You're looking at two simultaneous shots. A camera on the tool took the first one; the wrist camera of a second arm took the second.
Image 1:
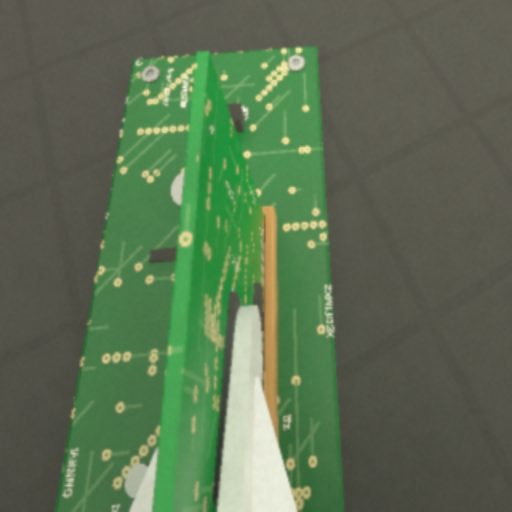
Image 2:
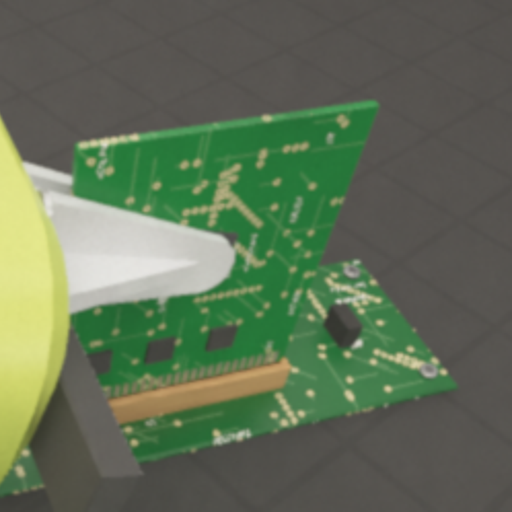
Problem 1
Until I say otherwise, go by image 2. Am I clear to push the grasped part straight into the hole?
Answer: Yes. It's lined up and straight, so push it straight in.
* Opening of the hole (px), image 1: (258, 382)
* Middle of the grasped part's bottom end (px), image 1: (258, 382)
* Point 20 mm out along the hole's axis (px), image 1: (243, 368)
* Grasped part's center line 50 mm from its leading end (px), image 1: (206, 335)
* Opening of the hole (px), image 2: (170, 383)
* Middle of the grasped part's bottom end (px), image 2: (170, 382)
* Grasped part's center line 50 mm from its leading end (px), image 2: (216, 194)
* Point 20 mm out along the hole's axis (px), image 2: (186, 318)
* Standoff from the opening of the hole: 0.3 mm
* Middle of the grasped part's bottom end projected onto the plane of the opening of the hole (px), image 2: (170, 383)
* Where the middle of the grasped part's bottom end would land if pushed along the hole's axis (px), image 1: (258, 382)
